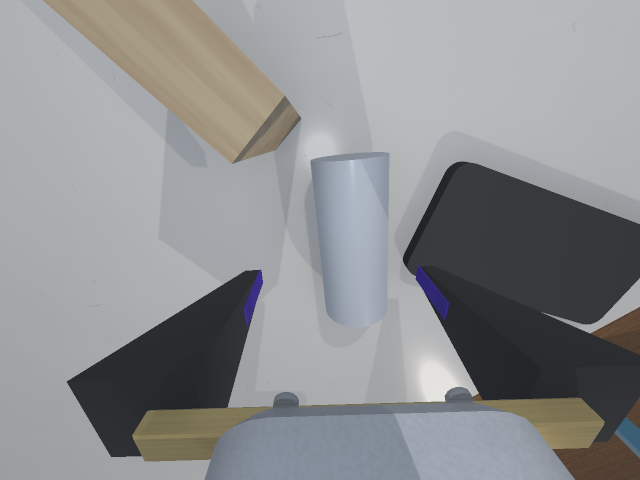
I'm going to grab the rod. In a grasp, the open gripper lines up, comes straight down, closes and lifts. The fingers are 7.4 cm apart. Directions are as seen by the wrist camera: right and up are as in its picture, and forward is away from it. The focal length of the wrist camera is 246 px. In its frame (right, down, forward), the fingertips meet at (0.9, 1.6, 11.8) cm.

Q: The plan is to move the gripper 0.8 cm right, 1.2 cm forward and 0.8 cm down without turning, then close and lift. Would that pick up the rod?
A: Yes.

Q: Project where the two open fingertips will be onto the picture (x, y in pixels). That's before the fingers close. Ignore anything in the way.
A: (282, 287) and (422, 284)

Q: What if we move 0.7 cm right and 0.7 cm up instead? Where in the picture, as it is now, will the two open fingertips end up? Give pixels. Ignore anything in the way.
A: (277, 262) and (431, 258)
